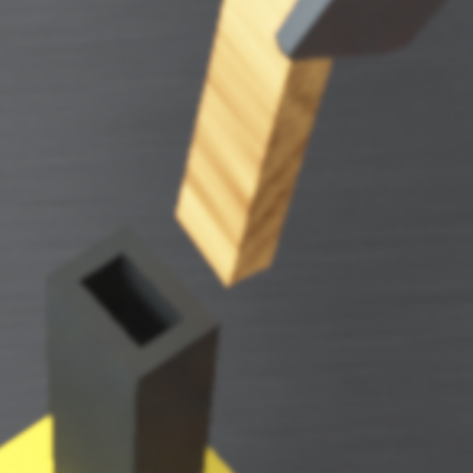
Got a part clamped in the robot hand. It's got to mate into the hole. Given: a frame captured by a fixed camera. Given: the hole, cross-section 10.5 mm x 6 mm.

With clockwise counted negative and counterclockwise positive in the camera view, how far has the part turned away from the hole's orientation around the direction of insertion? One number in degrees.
-7°
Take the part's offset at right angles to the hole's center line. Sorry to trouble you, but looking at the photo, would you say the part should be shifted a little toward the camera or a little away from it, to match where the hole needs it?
toward
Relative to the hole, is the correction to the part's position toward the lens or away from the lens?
Toward the lens
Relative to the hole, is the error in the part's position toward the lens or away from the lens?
Away from the lens
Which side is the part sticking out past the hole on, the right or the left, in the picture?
right
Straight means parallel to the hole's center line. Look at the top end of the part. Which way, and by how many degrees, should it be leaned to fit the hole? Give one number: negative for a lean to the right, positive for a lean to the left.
+5°
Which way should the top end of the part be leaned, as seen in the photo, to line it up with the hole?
Left
